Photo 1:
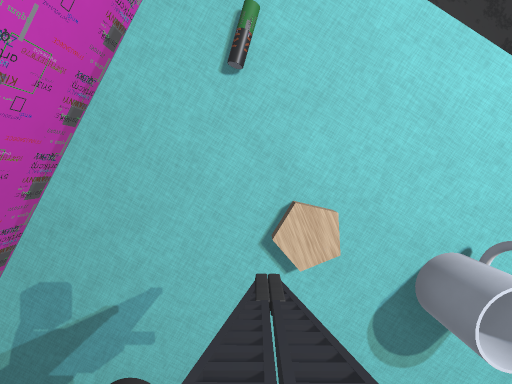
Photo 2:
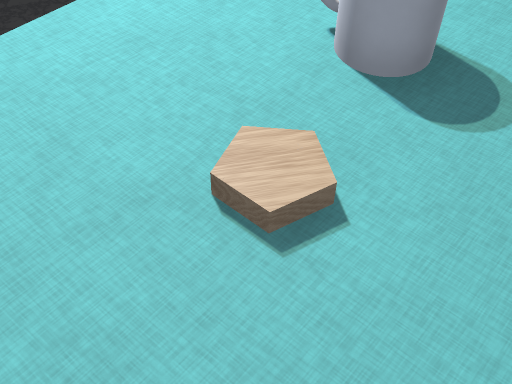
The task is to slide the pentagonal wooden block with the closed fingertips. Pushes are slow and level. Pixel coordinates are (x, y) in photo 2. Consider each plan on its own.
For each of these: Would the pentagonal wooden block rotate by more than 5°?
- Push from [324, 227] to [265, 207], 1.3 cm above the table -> Yes
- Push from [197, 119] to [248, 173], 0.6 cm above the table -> Yes
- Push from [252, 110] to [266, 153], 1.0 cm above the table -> No
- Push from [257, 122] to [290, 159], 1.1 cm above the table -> Yes
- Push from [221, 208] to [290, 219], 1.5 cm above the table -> Yes
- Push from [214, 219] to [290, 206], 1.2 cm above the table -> Yes
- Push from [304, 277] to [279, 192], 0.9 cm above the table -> No
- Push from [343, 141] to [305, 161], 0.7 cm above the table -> No
